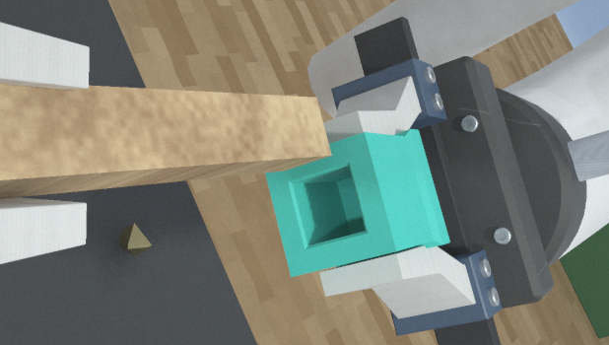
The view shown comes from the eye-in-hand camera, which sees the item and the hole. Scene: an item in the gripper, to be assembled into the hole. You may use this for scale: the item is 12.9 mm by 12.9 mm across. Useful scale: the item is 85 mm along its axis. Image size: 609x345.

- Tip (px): (300, 134)
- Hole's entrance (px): (326, 206)
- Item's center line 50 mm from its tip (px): (126, 139)
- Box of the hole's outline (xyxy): [290, 165, 364, 246]
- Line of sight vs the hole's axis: 26 deg
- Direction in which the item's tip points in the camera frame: [0.57, -0.04, 0.82]
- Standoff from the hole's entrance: 3.3 mm
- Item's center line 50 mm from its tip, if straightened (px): (149, 122)
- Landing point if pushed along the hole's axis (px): (307, 135)
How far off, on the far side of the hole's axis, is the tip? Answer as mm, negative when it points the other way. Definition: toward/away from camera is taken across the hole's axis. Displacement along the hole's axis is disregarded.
4.6
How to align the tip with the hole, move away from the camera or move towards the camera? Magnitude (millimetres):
Towards, 4.6 mm
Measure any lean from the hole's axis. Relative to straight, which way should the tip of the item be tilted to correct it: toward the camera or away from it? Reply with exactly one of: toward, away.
away
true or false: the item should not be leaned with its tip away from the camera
false
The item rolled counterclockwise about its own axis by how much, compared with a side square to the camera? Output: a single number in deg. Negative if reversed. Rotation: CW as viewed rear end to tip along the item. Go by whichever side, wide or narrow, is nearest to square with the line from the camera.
15
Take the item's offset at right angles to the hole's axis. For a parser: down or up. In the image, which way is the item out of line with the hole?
up
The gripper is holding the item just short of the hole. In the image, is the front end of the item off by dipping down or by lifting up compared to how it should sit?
up
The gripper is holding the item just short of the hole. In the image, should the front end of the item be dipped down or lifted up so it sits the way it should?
down
